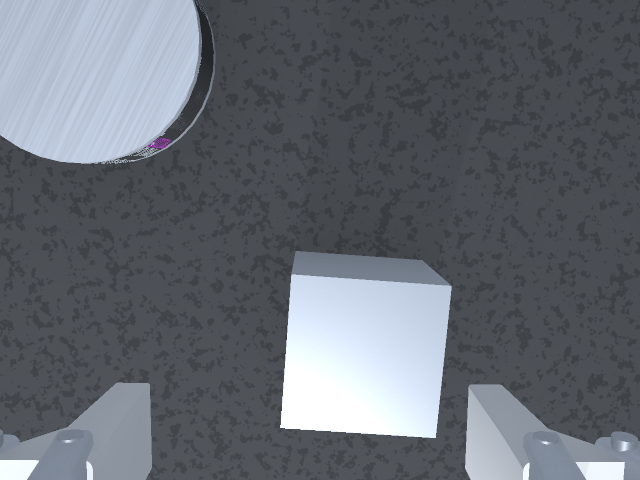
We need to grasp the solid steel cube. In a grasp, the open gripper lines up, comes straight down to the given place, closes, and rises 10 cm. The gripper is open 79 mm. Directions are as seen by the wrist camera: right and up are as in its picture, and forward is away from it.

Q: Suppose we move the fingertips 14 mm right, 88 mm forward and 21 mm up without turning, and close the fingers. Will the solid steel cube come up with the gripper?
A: Yes.

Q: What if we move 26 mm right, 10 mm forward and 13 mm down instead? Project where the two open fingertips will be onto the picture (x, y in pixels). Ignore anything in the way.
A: [257, 463] and [552, 464]

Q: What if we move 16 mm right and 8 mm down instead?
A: [214, 460] and [530, 461]

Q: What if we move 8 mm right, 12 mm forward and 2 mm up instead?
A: [193, 404] and [485, 406]

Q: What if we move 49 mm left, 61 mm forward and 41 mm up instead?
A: [62, 256] and [286, 258]

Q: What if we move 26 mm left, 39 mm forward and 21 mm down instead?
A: [103, 454] and [353, 455]
